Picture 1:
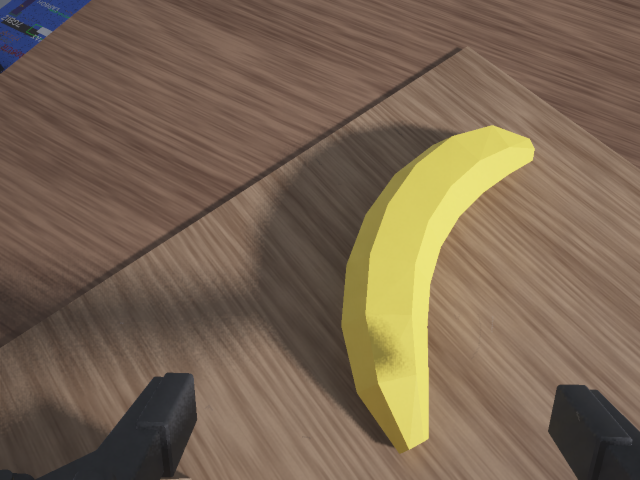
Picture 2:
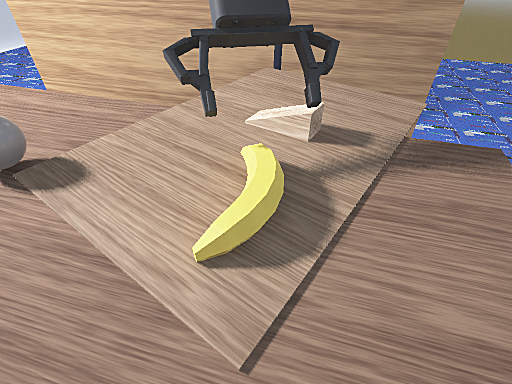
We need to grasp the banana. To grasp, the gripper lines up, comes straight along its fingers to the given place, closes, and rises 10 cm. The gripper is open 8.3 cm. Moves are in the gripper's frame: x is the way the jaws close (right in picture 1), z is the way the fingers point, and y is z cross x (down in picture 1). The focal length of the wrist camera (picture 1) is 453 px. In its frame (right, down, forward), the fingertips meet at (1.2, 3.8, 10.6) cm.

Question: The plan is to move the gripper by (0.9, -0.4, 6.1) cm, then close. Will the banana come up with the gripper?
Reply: Yes.
